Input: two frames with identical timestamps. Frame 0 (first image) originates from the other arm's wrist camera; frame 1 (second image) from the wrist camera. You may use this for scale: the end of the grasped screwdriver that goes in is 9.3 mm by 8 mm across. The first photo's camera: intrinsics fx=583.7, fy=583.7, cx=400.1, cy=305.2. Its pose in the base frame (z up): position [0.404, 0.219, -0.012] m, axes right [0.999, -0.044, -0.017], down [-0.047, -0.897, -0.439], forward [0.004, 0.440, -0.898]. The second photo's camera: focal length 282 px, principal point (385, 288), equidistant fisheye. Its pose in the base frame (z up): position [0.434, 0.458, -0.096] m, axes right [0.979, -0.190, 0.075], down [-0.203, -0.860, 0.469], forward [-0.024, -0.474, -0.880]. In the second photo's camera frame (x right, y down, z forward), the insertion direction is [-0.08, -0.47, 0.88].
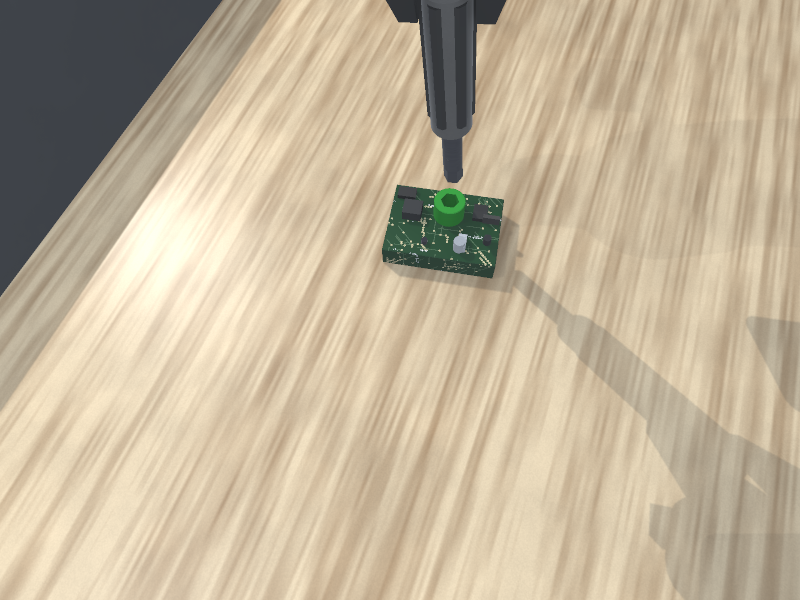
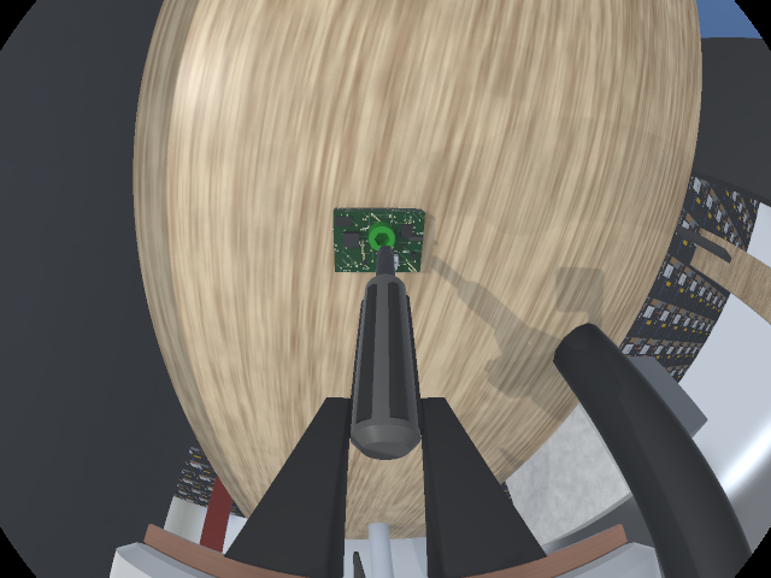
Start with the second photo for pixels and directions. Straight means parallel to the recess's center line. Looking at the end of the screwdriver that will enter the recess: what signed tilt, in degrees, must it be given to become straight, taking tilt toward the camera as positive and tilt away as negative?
-4°
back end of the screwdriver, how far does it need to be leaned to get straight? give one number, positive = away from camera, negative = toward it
-4°
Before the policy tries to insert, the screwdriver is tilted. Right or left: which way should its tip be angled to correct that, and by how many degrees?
Left, 5 degrees
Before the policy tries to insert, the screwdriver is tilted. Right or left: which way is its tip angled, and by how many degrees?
Right, 5 degrees
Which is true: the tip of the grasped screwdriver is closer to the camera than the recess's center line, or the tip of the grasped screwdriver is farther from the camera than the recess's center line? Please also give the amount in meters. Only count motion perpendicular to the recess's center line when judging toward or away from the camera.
0.0007 m farther
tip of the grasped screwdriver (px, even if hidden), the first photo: (453, 176)
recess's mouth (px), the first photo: (450, 200)
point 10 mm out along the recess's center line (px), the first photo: (451, 188)
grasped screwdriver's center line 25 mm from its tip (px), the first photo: (452, 144)
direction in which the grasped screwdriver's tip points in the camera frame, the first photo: [0.10, 0.37, 0.92]
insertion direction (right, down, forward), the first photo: [0.02, 0.44, 0.90]
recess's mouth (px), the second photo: (382, 239)
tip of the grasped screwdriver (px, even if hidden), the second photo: (385, 251)
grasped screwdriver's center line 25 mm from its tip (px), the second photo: (385, 274)
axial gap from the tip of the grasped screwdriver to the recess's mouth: 0.0206 m
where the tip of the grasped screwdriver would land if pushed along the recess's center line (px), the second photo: (383, 240)
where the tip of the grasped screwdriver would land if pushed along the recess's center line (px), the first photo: (450, 201)
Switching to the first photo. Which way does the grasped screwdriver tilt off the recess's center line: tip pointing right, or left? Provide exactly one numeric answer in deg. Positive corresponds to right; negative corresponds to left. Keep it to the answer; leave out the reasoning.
4
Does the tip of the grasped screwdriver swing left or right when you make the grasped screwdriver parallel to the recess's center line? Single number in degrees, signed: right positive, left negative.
-4
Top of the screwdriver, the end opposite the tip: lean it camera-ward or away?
Away
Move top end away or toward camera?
away
